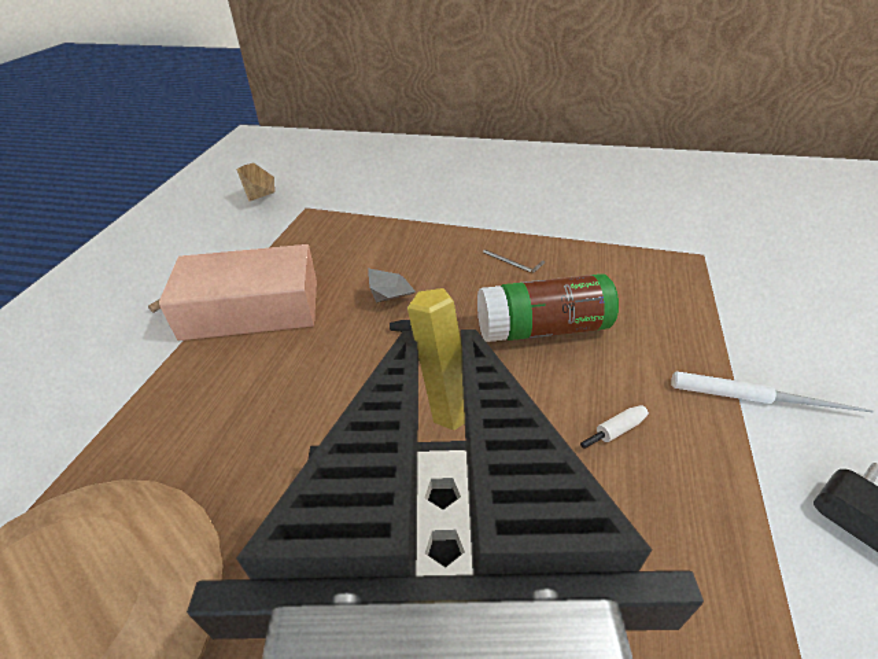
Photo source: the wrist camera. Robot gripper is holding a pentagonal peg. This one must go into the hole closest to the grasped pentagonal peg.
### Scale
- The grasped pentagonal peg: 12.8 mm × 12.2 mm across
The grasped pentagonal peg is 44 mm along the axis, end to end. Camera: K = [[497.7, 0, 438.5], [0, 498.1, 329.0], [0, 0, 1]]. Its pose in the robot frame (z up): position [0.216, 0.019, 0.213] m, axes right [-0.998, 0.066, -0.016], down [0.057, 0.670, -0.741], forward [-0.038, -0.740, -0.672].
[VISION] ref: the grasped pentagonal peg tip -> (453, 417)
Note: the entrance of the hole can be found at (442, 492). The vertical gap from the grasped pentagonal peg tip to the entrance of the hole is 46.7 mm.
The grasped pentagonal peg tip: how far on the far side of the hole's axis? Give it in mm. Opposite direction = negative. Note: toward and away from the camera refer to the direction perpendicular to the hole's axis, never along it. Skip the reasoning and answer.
-0.6
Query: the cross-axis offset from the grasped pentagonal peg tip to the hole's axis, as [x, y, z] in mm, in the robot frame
[4.1, -0.9, 0.0]
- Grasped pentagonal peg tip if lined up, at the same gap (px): (440, 416)
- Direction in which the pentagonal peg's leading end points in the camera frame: [0.16, 0.84, 0.52]
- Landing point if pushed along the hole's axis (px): (453, 493)
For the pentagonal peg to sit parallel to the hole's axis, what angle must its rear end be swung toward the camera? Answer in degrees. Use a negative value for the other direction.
10
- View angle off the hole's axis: 30 deg
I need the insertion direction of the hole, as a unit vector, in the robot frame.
[0.00, 0.00, -1.00]
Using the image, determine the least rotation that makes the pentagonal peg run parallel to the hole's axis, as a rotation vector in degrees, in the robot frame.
[-11, -8, 0]
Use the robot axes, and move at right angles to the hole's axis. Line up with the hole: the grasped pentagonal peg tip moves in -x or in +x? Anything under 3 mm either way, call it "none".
+x
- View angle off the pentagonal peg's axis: 48 deg
